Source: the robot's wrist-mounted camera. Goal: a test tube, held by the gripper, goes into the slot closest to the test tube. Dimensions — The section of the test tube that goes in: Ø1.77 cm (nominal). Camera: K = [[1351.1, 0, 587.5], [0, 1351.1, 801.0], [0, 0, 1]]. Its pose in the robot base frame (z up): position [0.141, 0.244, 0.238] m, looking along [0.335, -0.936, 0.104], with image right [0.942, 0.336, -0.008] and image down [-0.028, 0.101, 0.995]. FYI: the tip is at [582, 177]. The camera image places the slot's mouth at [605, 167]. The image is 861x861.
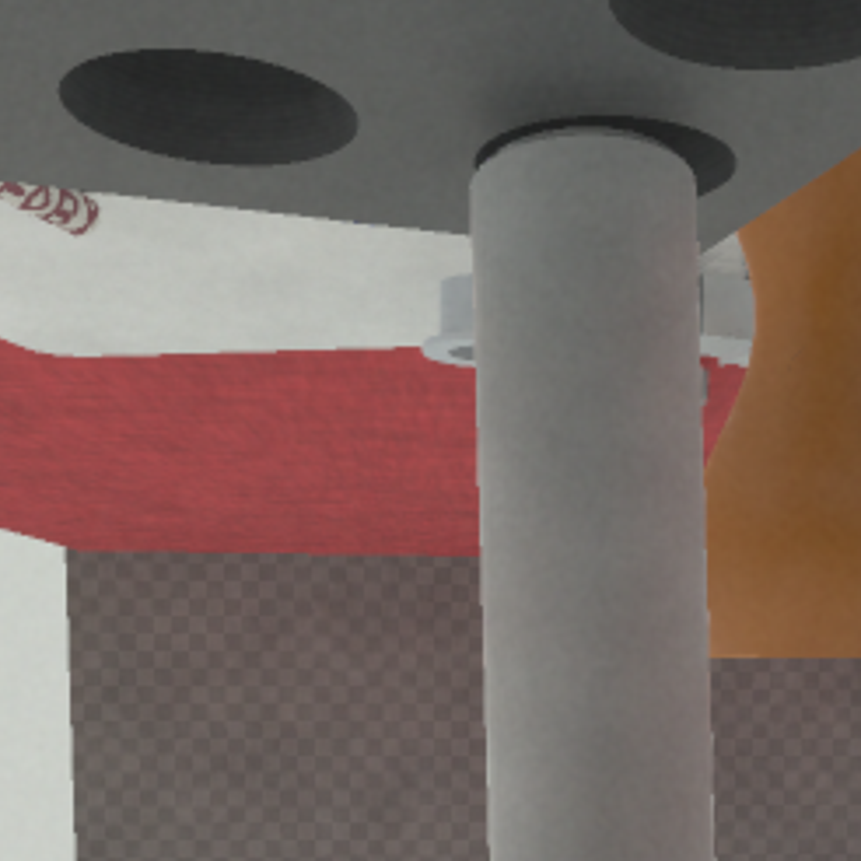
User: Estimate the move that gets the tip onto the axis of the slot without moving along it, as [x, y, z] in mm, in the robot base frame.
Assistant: [3.3, -3.8, 0.0]
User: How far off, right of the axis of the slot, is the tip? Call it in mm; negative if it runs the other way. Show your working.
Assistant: Tip at [582, 177], slot at [605, 167]
Gap along the axis ≈ 2.4 mm
Pushed straight in, it lands at [582, 145]
Its miss has a component of 22.9 px left
Scale that way ≈ 12.52 px/mm
Offset = 22.9 / 12.52 = 1.8 mm
Final answer: -1.8
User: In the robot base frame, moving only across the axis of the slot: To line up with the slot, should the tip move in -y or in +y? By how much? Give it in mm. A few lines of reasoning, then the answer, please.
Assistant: Move right ≈ 1.8 mm, along [0.94, 0.34, 0.00]
Move away from the camera ≈ 4.7 mm, along [0.34, -0.94, 0.00]
y: 1.8 × 0.34 + 4.7 × -0.94 = -3.8 mm
Final answer: -y, 3.8 mm
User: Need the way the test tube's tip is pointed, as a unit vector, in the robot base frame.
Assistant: [0.00, -0.11, -0.99]
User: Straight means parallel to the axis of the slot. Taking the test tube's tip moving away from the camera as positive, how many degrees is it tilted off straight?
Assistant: 6°
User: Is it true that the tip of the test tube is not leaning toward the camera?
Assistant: Yes
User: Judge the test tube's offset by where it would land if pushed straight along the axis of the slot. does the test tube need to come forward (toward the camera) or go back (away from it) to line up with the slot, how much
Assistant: back, 4.7 mm
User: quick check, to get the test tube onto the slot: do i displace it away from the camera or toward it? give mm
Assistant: away from the camera, 4.7 mm
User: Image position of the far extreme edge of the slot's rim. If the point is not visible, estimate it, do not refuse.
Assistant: [604, 210]
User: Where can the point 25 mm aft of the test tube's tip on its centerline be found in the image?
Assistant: [591, 496]
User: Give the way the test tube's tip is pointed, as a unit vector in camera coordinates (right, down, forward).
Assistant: [-0.03, -1.00, -0.01]
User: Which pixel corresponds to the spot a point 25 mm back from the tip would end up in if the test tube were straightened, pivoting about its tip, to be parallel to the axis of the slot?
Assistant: [580, 502]
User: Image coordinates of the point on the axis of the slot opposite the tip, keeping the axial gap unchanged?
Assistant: [605, 198]
